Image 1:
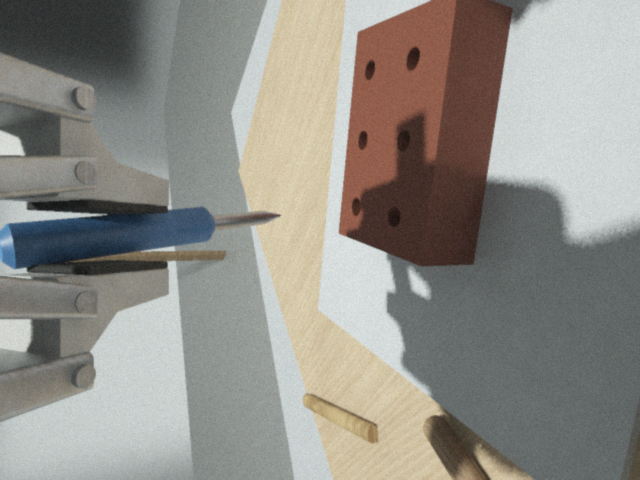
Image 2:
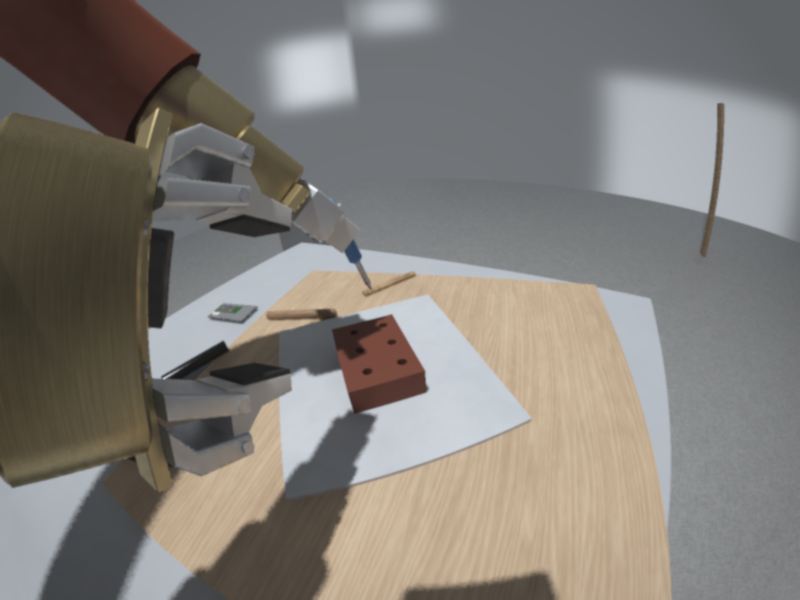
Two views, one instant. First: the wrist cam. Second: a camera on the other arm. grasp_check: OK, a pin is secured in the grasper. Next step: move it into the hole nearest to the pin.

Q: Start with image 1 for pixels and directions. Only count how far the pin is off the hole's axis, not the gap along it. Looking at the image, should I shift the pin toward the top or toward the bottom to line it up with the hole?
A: Shift it toward the top of the image.

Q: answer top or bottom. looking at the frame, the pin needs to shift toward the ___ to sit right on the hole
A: top

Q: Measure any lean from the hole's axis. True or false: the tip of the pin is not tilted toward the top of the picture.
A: False

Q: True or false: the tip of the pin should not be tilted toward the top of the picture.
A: True

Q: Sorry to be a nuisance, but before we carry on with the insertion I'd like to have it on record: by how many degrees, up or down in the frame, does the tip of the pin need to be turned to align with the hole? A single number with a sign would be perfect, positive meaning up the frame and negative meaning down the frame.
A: -6.3°

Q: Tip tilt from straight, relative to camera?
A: 15.3° away from the camera.

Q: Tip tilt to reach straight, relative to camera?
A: 15.3° toward the camera.

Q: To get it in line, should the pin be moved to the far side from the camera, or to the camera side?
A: To the far side from the camera, 3.7 mm.

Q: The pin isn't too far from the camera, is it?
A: No, it isn't.

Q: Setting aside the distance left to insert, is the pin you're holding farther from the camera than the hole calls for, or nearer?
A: Nearer
